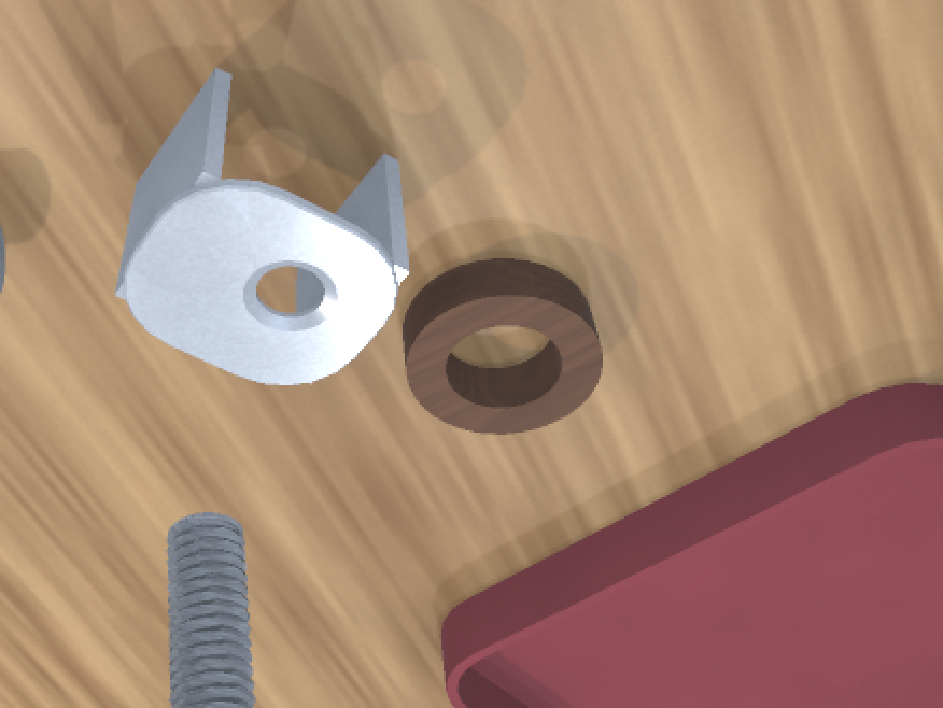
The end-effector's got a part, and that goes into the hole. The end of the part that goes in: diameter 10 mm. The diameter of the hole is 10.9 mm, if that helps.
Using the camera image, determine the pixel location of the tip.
(205, 531)
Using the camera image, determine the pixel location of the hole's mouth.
(290, 296)
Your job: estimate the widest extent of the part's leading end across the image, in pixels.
75 px
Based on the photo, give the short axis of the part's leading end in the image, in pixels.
40 px
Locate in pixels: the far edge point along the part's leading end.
(204, 551)
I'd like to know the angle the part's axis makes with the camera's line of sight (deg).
60 degrees
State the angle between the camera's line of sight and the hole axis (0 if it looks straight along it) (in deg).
43 degrees
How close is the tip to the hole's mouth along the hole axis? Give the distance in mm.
43.8 mm
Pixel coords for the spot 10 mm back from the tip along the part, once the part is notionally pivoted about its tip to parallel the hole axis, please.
(199, 603)
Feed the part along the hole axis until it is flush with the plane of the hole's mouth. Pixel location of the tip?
(225, 293)
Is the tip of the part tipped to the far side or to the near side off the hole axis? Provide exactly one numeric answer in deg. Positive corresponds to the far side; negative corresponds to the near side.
-7
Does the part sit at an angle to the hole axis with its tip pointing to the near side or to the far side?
near side
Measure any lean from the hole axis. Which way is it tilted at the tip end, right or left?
left
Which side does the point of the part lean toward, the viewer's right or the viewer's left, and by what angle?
The viewer's left, 6°
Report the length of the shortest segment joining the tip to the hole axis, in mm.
10.2 mm
